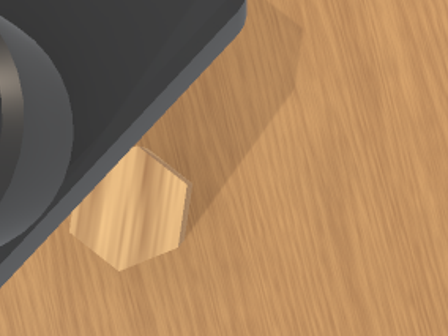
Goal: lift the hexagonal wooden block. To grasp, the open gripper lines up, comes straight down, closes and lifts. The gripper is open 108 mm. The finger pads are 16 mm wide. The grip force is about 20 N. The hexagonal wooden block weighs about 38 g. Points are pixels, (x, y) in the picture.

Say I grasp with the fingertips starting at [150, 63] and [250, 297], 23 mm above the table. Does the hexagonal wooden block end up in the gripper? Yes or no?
No
